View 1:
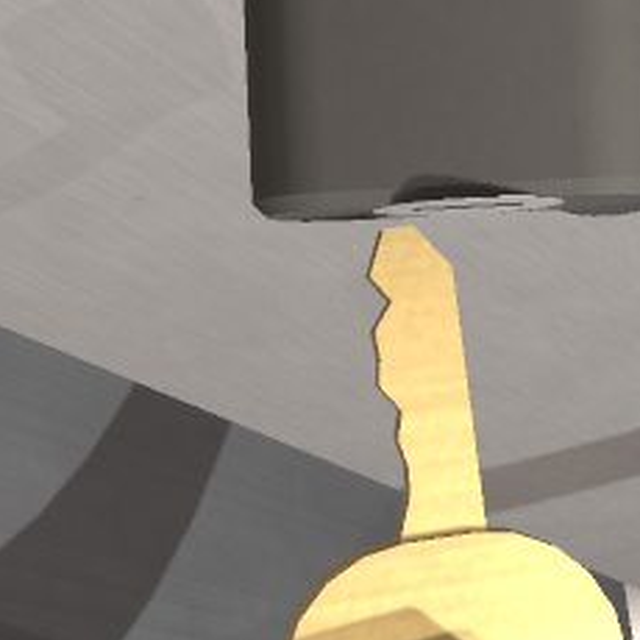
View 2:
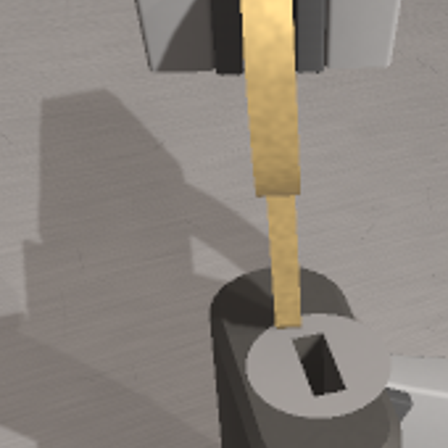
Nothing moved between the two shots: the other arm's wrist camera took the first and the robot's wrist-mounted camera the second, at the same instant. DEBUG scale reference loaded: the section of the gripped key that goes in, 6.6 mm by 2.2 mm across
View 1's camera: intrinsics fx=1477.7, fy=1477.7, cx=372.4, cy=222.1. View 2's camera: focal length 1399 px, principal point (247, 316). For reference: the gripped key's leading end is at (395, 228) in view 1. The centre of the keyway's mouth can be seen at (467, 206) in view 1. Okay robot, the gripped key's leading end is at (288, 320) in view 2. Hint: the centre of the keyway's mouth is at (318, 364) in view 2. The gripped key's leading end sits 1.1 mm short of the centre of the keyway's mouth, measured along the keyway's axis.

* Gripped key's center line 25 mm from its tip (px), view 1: (443, 602)
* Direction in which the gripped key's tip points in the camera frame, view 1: [-0.13, -0.99, 0.05]
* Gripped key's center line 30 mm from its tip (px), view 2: (272, 45)
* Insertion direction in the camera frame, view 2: [0.05, 0.73, 0.69]
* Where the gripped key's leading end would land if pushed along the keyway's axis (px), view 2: (289, 329)
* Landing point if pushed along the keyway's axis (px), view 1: (394, 211)

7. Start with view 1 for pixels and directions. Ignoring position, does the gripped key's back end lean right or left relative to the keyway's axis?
Right

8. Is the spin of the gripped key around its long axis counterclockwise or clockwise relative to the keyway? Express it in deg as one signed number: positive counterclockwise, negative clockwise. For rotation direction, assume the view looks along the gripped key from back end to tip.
-14

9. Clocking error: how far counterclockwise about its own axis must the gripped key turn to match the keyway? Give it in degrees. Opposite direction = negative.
14

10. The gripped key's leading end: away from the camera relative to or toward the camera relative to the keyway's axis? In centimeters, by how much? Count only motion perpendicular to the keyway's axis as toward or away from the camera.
Away, 0.15 cm

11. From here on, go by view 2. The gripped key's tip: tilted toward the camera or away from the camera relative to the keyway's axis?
Away

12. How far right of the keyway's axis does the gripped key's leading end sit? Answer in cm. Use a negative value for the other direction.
-0.25

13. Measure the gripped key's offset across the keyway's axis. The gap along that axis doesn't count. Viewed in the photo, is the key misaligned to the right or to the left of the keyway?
Left
